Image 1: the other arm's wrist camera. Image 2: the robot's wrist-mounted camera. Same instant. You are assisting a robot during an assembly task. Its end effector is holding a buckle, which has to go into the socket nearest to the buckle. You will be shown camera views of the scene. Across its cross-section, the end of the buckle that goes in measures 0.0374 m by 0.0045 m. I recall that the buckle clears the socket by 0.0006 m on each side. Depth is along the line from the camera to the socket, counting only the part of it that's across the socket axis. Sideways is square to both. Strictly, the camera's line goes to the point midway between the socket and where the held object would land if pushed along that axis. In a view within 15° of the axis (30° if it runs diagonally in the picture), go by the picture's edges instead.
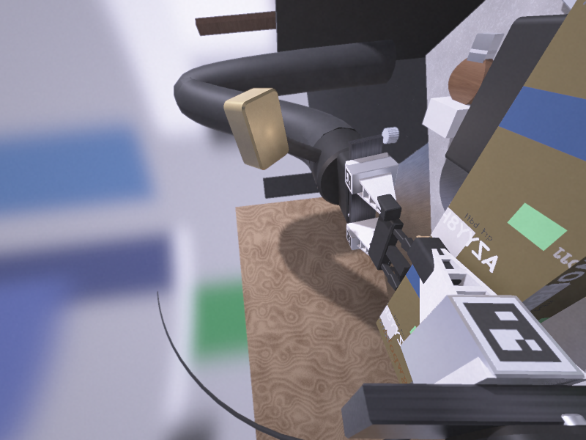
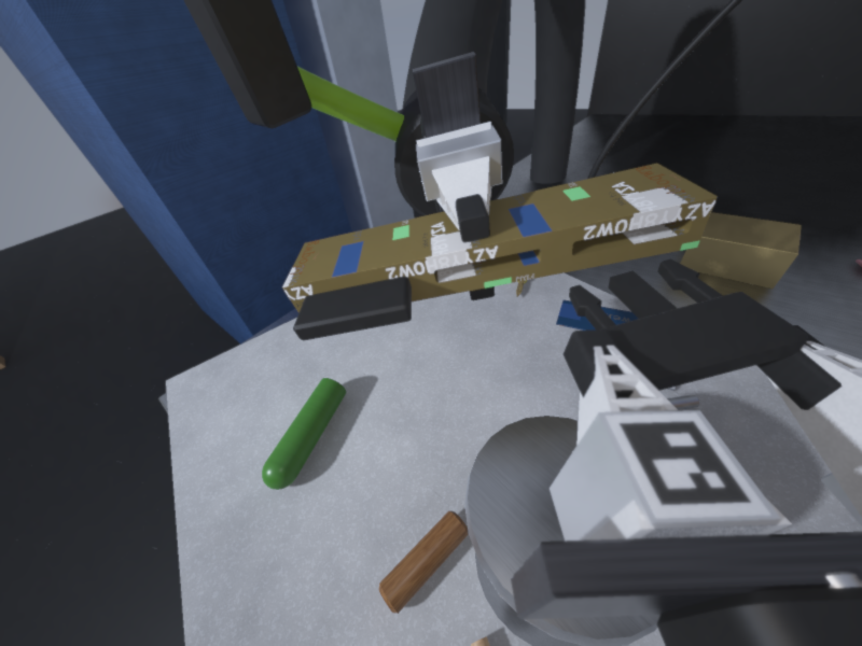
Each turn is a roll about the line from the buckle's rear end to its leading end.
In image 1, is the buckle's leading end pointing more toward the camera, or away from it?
toward

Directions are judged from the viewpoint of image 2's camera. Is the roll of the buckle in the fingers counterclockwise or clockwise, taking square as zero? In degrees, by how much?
13° counterclockwise

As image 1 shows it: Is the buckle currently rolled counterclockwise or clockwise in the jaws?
clockwise

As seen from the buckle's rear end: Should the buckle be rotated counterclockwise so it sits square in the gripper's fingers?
no

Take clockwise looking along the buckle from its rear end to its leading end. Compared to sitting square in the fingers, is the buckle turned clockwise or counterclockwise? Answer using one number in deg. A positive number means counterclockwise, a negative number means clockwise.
13
